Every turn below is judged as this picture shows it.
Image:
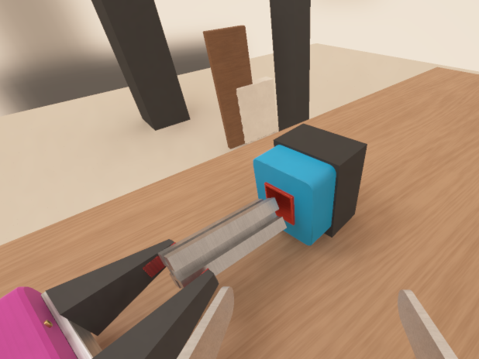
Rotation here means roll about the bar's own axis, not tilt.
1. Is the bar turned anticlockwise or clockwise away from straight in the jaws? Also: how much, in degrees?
31° anticlockwise

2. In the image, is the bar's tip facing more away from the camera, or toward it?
away

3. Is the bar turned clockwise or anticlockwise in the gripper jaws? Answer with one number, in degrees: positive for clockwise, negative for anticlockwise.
-31
